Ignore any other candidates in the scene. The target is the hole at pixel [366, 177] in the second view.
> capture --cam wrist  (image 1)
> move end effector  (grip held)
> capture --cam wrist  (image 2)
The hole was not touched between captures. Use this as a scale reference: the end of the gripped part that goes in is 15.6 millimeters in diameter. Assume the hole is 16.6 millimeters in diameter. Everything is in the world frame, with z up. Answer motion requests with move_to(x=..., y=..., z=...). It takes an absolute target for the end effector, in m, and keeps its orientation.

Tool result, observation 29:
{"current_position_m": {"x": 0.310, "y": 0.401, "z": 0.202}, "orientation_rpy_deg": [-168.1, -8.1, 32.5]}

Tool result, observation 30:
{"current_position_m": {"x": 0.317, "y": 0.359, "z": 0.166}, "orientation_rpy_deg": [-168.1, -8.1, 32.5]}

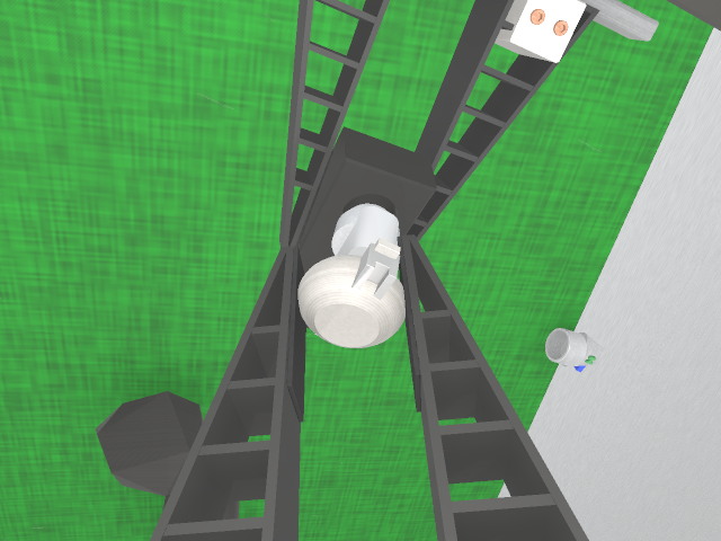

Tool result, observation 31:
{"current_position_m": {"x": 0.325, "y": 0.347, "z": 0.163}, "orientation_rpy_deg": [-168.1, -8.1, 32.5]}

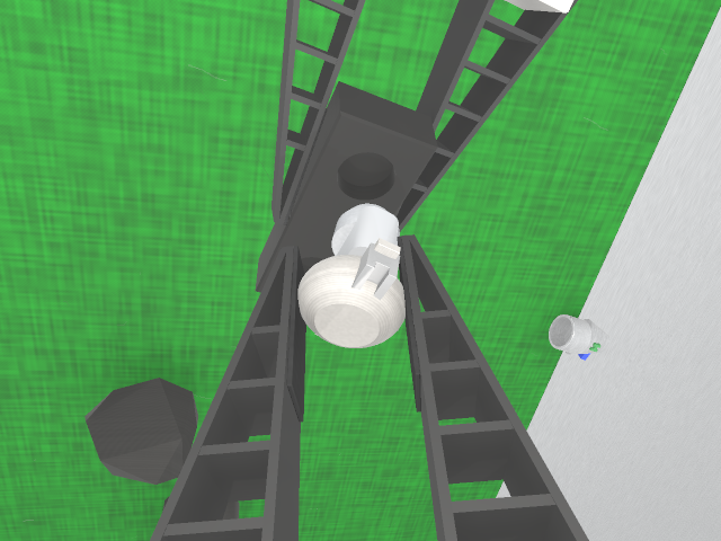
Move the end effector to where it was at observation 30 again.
move_to(x=0.317, y=0.359, z=0.166)

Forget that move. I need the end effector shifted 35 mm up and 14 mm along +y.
move_to(x=0.325, y=0.361, z=0.198)

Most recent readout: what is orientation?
[-168.1, -8.1, 32.5]
